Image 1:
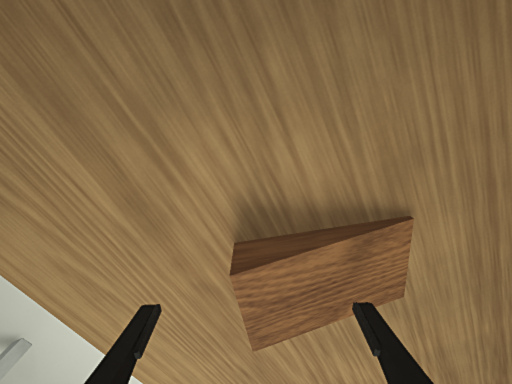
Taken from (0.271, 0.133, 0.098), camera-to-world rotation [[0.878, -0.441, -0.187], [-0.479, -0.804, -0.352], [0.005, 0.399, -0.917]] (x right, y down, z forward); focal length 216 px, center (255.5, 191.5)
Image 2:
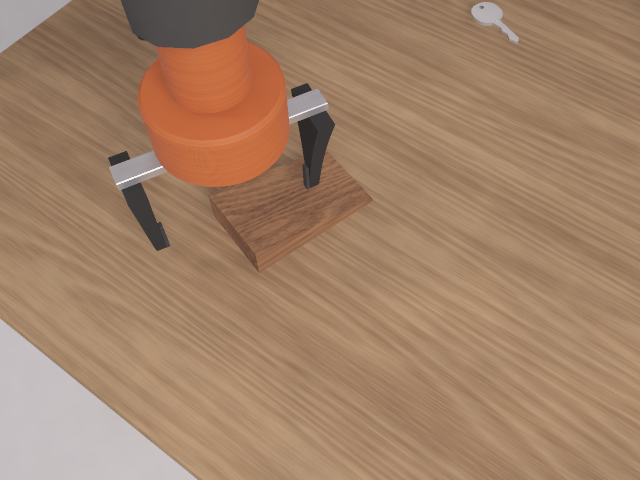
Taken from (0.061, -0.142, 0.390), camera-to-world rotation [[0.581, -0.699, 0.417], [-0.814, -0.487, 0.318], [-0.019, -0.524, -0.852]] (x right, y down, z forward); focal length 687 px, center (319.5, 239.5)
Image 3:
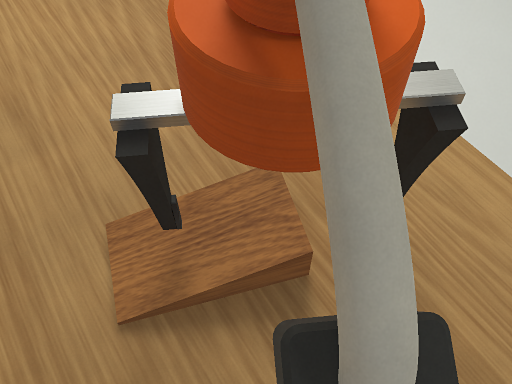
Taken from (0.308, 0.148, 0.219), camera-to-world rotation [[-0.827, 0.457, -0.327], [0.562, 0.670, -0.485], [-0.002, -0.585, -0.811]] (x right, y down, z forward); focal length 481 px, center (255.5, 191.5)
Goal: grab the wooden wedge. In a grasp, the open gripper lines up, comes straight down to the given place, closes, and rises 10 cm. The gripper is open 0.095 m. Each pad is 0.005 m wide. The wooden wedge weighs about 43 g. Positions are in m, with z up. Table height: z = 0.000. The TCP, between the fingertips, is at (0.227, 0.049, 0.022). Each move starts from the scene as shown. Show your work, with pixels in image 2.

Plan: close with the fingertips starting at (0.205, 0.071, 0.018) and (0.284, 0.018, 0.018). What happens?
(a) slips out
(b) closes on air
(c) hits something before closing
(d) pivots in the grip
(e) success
Open fingertips: (191, 225) and (328, 181)
Their height above the table: 0.018 m
Way in: clear.
The fingers overlap it by 0.006 m from their tips.
They meet a corner or a slope.
That's too steep for friction to hold.
Answer: a

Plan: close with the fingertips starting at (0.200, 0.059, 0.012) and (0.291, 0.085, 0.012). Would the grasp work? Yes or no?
Open fingertips: (201, 244) and (257, 136)
Their height above the table: 0.012 m
Way in: clear.
The fingers overlap it by 0.012 m from their tips.
They meet a corner or a slope.
That's too steep for friction to hold.
Answer: No
